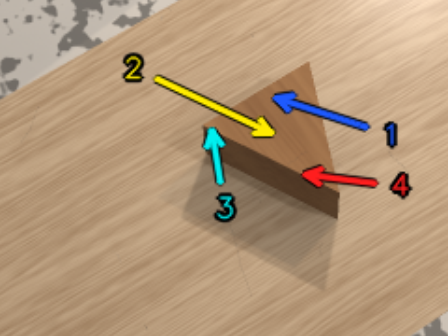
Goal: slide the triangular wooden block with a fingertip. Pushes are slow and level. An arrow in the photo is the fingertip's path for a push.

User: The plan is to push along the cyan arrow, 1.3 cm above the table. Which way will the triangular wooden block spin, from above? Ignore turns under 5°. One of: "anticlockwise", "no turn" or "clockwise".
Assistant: clockwise

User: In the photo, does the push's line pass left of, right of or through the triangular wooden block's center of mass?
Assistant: Left of it

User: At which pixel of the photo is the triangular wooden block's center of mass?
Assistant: (283, 139)

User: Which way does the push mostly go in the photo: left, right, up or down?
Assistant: up

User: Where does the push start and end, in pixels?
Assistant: From (220, 181) to (212, 130)
